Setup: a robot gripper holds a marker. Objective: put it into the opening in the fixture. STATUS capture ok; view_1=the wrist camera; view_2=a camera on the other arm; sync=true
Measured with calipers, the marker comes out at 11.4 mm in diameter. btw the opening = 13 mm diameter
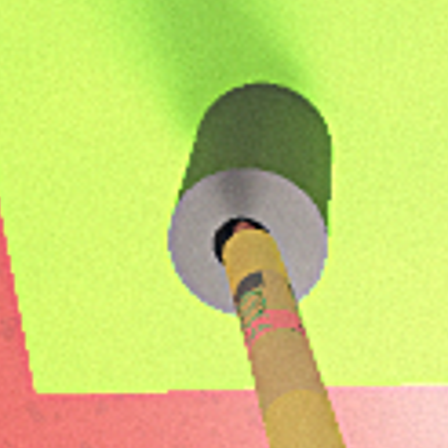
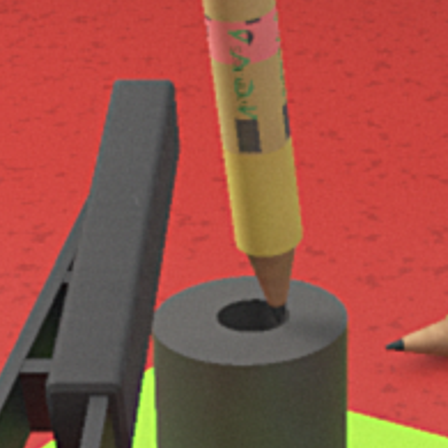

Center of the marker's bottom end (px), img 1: (241, 221)
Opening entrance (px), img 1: (243, 245)
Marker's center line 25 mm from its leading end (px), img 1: (255, 270)
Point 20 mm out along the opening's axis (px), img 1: (235, 286)
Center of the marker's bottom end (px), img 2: (279, 321)
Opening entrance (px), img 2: (253, 315)
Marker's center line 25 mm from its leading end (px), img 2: (264, 199)
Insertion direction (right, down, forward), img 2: [-0.01, 0.97, 0.25]
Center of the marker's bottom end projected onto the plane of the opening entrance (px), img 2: (279, 322)
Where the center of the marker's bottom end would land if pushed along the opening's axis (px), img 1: (241, 221)
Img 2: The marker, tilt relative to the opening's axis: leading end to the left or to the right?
Right
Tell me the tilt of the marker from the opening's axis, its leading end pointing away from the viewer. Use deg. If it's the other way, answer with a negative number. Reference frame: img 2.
9
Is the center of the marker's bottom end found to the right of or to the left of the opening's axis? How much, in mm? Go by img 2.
4.7 mm right
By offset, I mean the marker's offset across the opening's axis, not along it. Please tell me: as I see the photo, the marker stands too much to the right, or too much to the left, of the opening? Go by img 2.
Too much to the right
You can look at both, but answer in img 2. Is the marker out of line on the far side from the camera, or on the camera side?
On the camera side, 3.0 mm.
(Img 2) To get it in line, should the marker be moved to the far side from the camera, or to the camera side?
To the far side from the camera, 3.0 mm.
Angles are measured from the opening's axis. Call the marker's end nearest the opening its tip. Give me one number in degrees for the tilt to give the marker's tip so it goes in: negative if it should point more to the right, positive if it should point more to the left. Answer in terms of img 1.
-10°
